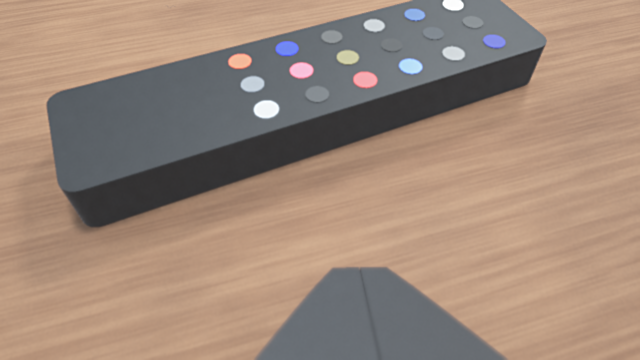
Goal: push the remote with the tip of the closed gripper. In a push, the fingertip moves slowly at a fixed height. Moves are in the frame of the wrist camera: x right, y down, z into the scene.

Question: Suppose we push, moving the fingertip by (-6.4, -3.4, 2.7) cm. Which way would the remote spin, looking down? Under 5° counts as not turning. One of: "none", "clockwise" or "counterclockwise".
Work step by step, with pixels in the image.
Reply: The push goes from (358, 292) to (127, 149).
In the image, it goes mostly left.
The center of mass is at (313, 87).
The push's line passes below the center of mass.
Pushing left, below the center of mass, turns it clockwise.
Answer: clockwise
